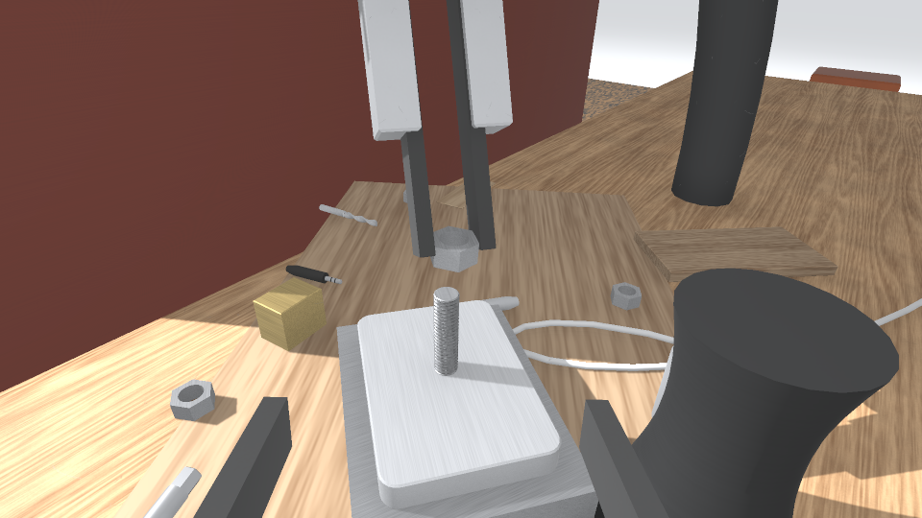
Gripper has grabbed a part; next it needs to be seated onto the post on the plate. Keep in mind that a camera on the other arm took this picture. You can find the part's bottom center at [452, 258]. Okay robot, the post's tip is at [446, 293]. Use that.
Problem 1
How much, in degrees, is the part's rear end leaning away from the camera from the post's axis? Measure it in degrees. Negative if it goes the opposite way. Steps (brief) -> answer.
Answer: If it were straight, the part would be seen about 59° from end-on
It's seen about 57° from end-on
Its rear end leans 59 - 57 = 2° toward the camera, so its bottom points away from the camera
Answer: -2
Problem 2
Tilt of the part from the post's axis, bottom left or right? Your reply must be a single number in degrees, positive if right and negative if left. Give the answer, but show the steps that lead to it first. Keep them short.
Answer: Bottom at [452, 258]
10 mm back along its center line: [454, 239]
If it were straight, that would be at [453, 238]
The difference has a component of 0.9 px right
At about 2.35 px/mm, that's 0.9 / 2.35 = 0.4 mm
Its rear end leans asin(0.4 / 10) = 2° that way, so its bottom points left
Answer: -2
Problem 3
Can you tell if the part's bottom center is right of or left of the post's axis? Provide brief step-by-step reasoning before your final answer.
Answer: Bottom at [452, 258], post at [446, 293]
Gap along the axis ≈ 17.7 mm
Pushed straight on, it lands at [452, 292]
Its miss has a component of 5.8 px right
Scale that way ≈ 2.21 px/mm
Offset = 5.8 / 2.21 = 2.6 mm
Answer: right
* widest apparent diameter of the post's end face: 25 px
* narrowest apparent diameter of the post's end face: 14 px
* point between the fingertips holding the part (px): [453, 251]
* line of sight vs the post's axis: 55°
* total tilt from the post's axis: 3°
